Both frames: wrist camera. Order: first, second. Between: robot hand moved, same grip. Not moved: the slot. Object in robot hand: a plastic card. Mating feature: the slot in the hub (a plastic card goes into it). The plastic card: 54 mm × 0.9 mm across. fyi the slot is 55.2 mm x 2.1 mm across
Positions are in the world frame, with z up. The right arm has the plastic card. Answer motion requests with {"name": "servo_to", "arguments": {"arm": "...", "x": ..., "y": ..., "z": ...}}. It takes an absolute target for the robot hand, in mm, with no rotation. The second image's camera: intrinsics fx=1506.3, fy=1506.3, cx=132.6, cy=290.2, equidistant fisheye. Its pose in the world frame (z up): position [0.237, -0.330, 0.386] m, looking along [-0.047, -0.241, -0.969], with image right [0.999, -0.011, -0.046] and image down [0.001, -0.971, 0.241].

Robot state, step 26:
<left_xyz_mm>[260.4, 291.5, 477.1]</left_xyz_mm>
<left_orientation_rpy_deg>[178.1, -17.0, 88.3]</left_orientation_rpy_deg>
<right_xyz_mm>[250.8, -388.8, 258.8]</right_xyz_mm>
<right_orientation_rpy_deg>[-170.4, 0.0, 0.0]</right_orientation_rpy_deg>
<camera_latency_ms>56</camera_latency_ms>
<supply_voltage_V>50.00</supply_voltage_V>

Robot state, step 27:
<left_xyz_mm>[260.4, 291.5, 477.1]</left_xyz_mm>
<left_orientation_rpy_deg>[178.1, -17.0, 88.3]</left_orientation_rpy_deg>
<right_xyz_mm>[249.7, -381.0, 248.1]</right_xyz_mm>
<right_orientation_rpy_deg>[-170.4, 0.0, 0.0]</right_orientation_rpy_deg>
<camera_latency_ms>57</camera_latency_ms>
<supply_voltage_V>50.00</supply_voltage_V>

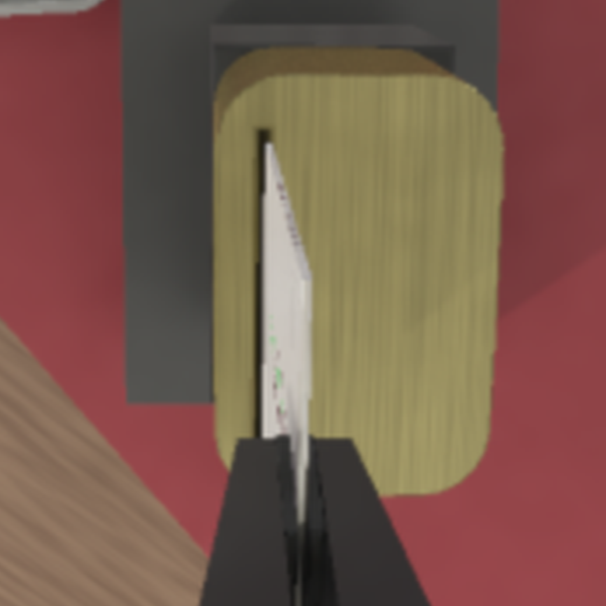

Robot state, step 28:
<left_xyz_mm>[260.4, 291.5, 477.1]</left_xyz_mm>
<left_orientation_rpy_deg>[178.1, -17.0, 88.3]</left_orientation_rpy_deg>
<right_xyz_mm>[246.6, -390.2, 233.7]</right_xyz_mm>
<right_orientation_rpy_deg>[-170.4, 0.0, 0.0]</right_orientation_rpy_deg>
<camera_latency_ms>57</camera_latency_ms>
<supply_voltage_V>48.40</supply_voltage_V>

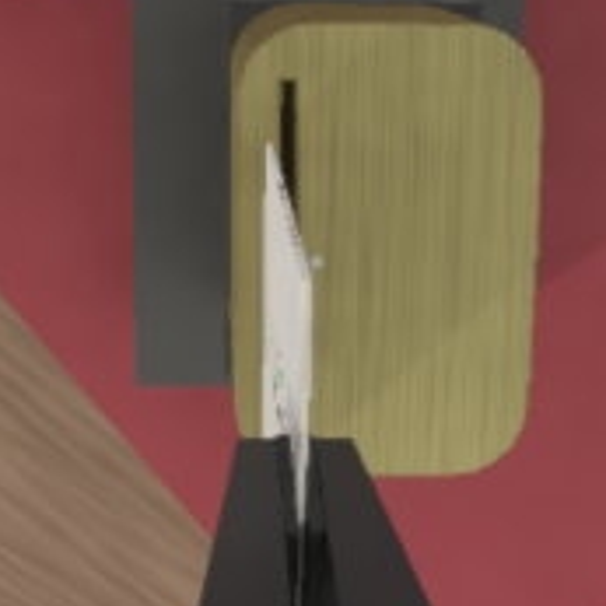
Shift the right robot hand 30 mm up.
{"name": "servo_to", "arguments": {"arm": "right", "x": 246.6, "y": -390.2, "z": 263.7}}
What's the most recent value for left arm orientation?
[178.1, -17.0, 88.3]
